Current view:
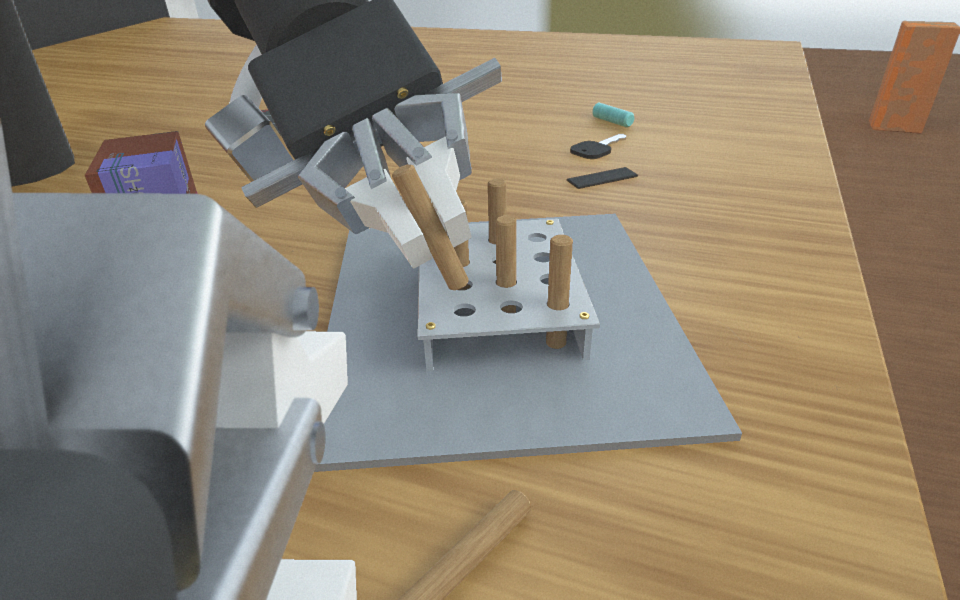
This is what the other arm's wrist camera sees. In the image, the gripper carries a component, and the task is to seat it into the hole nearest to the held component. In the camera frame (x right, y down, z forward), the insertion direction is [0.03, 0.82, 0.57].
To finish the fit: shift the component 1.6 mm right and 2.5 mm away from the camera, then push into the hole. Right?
No. Tilt the component's upper end 21° right and 4° toward the camera, pivoting on its tip. Then make that move, and slide it straight in.
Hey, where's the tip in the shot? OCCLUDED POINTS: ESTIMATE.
(459, 284)
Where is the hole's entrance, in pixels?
(464, 309)
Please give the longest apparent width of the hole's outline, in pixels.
23 px
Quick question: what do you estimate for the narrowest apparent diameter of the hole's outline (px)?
13 px
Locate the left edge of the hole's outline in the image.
(452, 310)
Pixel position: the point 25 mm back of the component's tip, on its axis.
(434, 234)
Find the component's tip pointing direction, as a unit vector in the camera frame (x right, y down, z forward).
[0.39, 0.78, 0.49]
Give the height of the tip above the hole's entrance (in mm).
14.7 mm
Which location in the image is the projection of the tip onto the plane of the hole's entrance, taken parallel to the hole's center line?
(460, 313)
